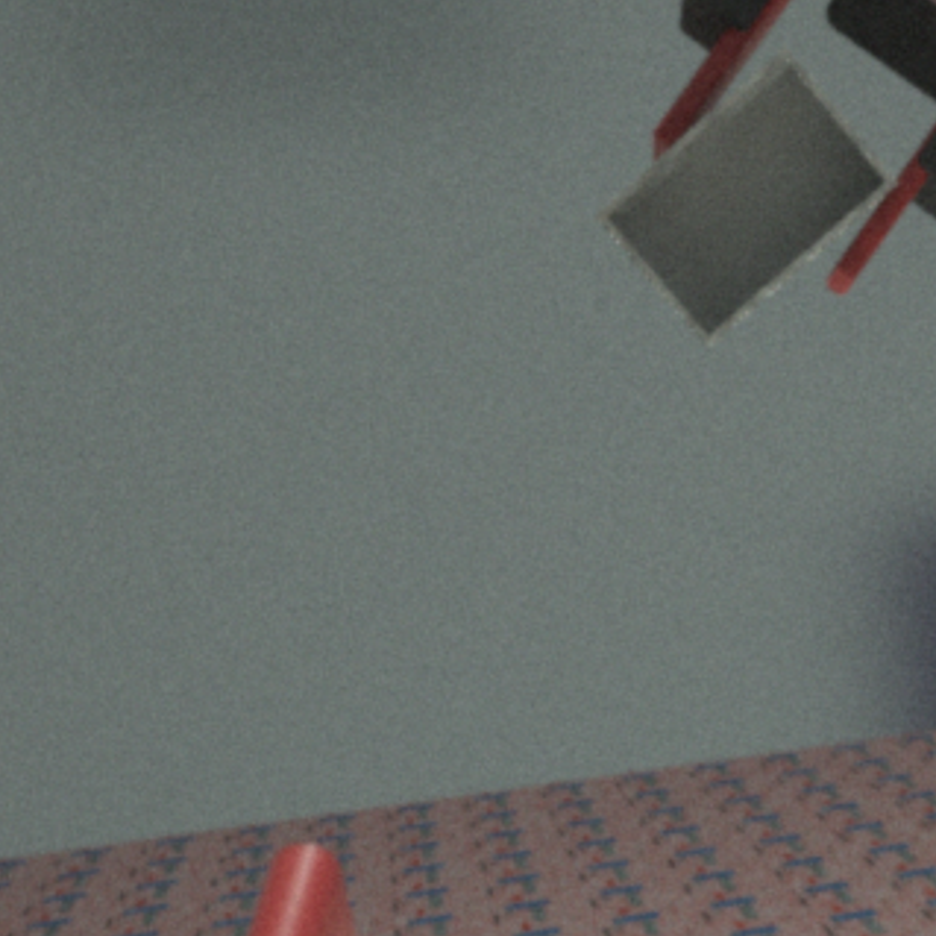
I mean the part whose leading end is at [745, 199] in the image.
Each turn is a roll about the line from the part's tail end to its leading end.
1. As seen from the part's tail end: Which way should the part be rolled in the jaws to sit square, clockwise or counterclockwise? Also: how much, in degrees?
Clockwise, 14 deg

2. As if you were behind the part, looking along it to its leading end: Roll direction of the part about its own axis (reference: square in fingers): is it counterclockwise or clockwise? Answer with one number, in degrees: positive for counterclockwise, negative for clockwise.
+14
